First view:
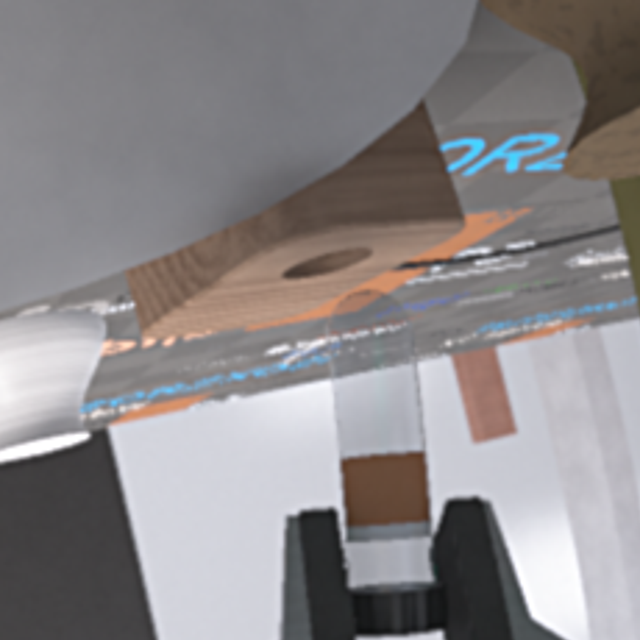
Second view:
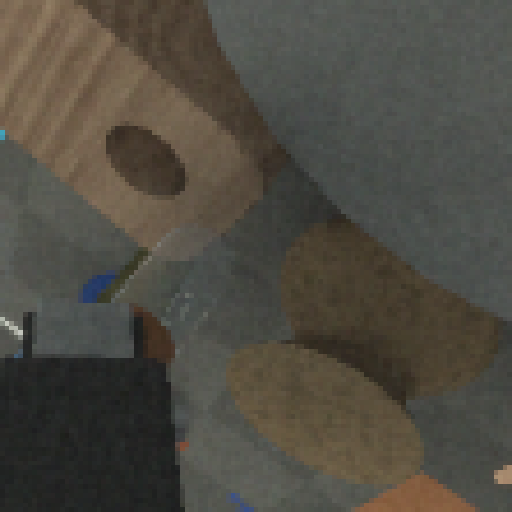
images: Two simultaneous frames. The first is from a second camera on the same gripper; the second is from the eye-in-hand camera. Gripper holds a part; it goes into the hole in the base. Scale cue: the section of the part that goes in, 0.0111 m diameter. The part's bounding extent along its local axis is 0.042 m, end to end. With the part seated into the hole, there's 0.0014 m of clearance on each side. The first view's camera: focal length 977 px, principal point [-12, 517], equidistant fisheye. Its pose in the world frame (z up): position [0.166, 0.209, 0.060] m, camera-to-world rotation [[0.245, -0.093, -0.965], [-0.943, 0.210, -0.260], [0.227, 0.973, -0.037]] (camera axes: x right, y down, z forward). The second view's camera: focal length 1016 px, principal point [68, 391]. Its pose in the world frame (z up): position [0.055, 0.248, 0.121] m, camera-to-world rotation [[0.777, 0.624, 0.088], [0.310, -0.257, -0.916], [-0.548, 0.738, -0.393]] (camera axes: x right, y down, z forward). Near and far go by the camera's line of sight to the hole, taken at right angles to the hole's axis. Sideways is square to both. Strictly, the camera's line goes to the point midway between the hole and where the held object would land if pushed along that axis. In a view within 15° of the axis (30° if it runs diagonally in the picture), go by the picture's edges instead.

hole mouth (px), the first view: [327, 264]
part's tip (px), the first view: [364, 292]
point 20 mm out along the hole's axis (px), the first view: [365, 399]
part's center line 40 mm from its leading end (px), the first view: [393, 612]
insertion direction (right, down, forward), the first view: [-0.23, -0.97, 0.04]
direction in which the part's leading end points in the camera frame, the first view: [-0.07, -1.00, 0.02]
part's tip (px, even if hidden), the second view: [211, 242]
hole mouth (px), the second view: [145, 162]
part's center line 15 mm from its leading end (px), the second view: [158, 309]
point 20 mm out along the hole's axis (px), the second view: [71, 256]
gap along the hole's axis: 7.8 mm
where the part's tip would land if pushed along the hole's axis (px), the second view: [238, 205]
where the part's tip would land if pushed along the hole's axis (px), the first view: [347, 233]
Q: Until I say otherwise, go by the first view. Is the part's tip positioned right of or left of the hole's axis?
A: right
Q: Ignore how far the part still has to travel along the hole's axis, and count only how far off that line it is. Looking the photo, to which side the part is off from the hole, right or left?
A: Right
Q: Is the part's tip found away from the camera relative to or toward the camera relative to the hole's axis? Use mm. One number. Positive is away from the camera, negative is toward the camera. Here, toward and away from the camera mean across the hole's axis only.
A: -15.1
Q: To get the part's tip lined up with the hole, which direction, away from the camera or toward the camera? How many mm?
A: away, 15.1 mm
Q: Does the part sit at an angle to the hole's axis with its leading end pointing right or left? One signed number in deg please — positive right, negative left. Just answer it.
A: 9
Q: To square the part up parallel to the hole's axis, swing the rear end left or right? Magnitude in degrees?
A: right, 9 degrees
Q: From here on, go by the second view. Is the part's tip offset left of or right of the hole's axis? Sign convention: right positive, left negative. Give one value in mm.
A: 14.5
